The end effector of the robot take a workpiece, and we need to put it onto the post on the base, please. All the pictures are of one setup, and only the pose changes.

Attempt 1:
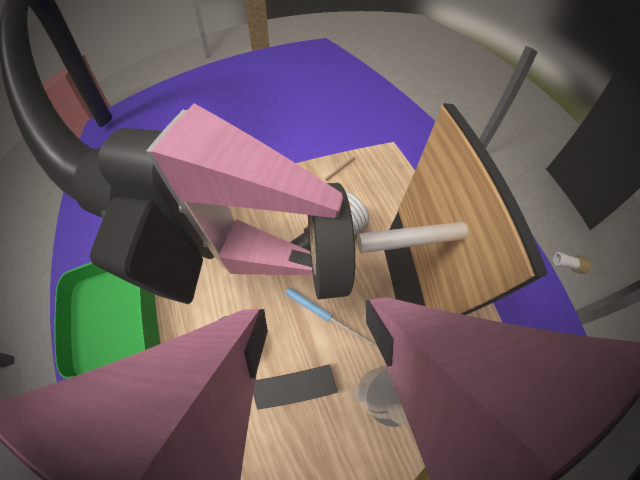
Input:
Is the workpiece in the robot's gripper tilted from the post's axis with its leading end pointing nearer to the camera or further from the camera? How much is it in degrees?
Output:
2° further

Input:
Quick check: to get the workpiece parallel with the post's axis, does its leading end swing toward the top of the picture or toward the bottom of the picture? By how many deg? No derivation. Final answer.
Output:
2° up

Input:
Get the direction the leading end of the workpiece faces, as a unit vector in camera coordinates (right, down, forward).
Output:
[0.99, -0.08, 0.11]

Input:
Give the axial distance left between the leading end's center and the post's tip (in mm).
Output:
8.8

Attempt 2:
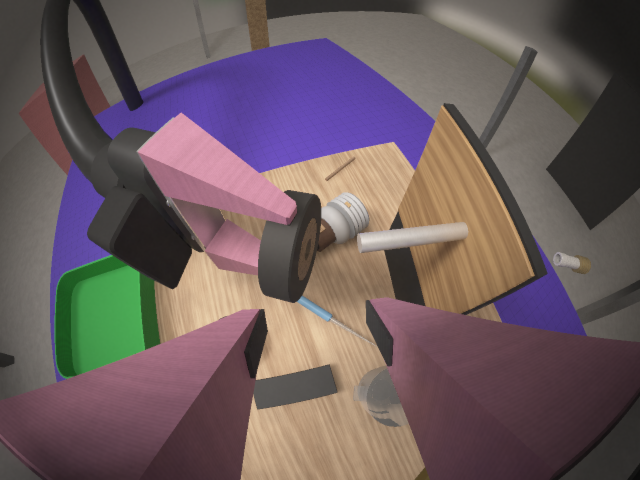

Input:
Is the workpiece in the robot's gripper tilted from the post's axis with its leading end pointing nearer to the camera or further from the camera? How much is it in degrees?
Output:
13° nearer

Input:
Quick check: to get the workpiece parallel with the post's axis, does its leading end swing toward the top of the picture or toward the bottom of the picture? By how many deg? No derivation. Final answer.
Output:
18° up

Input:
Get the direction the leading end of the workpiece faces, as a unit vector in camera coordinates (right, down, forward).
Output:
[0.97, 0.19, -0.15]

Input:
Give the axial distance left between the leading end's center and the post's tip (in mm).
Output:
24.9

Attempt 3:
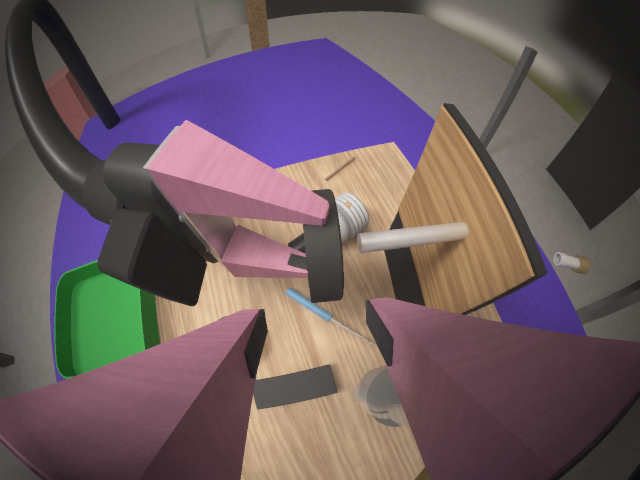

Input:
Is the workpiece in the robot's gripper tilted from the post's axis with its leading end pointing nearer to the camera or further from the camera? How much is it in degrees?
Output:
2° nearer

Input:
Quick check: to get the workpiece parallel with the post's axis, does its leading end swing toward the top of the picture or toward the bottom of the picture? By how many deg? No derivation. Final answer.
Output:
1° up

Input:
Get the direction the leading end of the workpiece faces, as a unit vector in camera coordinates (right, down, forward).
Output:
[0.99, -0.09, 0.05]

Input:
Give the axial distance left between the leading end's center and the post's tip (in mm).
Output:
11.7

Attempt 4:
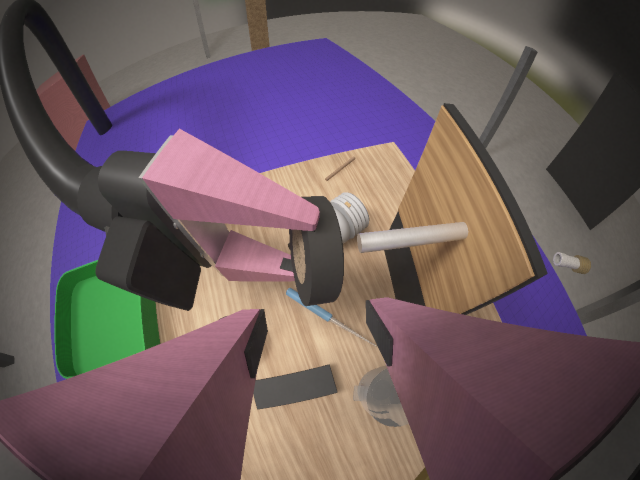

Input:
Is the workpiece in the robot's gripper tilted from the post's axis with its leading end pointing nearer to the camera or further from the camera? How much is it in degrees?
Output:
11° further

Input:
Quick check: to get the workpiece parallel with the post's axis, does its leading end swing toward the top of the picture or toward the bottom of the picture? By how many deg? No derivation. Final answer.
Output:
1° up

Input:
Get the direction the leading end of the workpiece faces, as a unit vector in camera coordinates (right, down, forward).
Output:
[0.96, -0.08, 0.27]

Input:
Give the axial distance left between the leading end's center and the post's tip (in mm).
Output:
16.1

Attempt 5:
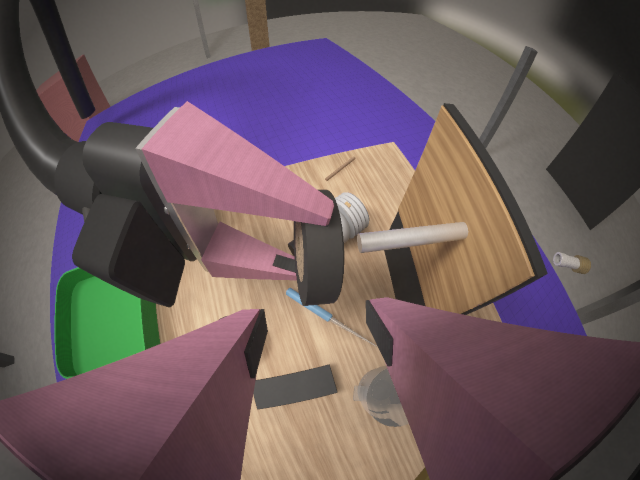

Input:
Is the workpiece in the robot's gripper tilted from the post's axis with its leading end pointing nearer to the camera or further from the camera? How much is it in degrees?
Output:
7° further

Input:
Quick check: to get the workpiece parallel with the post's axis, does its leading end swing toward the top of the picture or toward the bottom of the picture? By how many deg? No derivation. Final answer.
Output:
3° up

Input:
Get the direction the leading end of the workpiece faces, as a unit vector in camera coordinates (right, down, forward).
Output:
[0.98, -0.04, 0.20]

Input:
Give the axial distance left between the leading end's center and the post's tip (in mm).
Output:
15.3

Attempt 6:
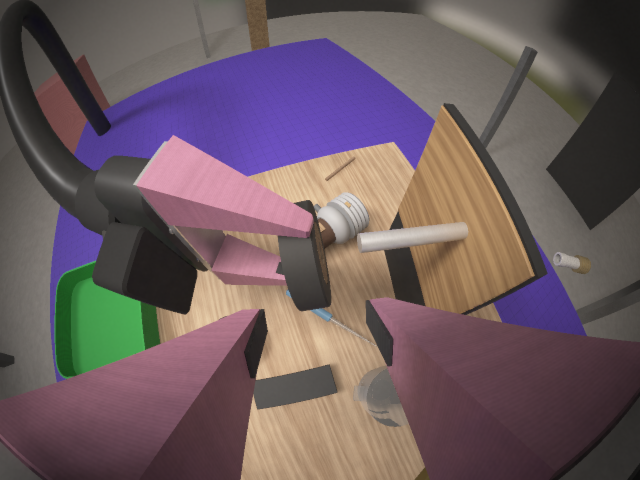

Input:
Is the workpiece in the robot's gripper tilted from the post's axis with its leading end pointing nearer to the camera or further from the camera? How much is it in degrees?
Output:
9° nearer

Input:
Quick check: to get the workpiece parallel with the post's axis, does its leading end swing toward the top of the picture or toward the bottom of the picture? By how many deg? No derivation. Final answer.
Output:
4° down

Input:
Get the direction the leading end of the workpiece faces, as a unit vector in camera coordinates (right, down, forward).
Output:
[0.98, -0.19, -0.07]

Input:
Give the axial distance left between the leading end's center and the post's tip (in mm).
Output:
18.7

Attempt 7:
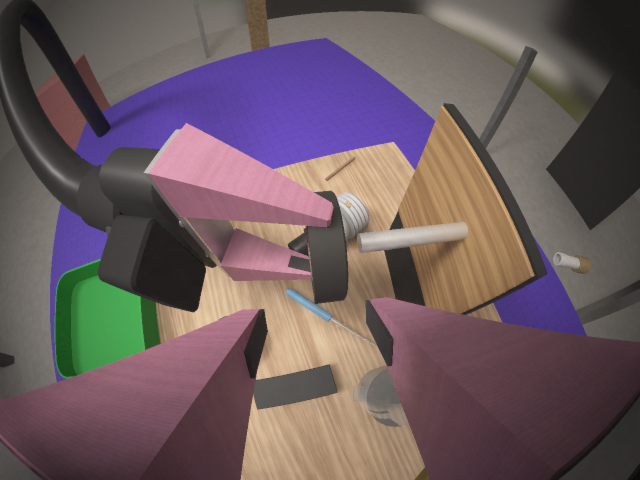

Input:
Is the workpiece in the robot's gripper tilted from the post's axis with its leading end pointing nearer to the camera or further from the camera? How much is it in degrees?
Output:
0°

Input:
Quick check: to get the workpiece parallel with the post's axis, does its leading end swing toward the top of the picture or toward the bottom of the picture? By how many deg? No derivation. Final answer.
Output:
0°

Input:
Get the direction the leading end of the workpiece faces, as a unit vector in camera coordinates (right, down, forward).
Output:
[0.99, -0.11, 0.08]

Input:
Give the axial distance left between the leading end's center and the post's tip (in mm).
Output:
10.7

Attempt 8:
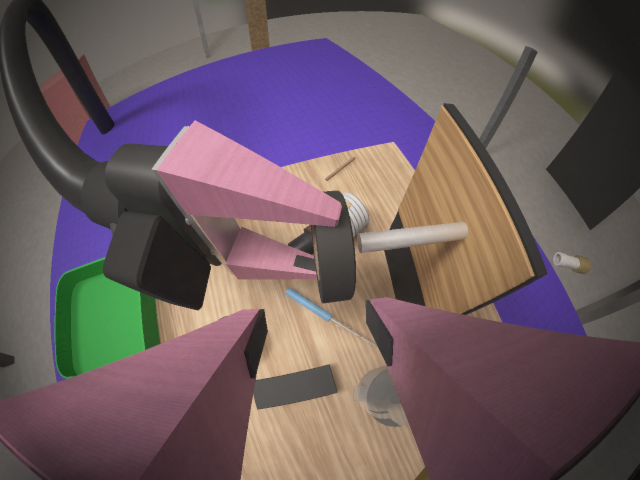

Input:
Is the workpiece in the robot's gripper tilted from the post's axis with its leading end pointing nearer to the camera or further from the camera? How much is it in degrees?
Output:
0°

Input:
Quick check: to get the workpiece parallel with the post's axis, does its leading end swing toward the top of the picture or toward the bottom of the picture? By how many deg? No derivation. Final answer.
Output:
0°

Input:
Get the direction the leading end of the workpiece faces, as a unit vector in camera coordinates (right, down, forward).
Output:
[0.99, -0.11, 0.08]

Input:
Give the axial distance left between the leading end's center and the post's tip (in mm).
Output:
7.6
